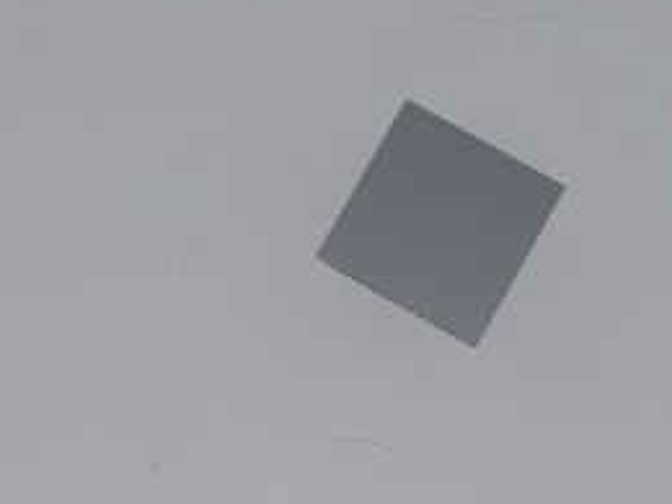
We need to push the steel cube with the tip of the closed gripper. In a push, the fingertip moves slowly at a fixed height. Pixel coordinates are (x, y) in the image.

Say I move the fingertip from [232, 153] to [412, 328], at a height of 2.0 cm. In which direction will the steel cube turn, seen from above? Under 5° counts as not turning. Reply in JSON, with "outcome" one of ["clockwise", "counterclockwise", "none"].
{"outcome": "counterclockwise"}
